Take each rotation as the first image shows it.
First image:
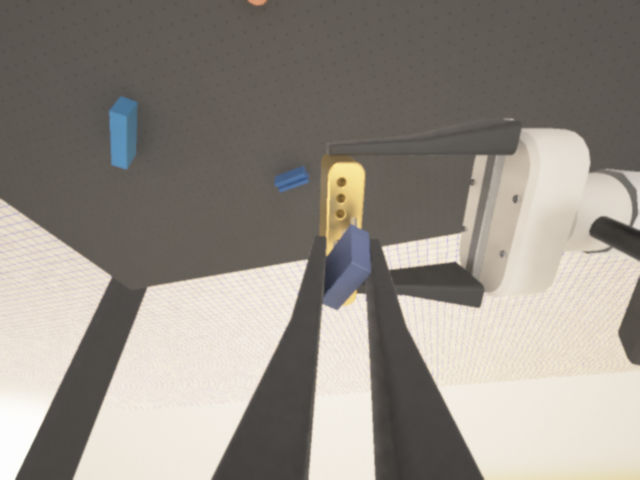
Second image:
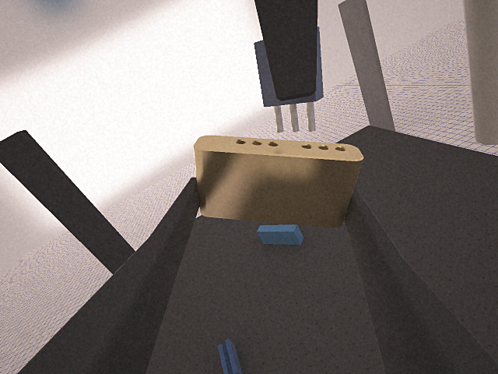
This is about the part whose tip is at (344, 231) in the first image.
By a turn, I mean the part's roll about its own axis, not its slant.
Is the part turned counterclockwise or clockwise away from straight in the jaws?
clockwise
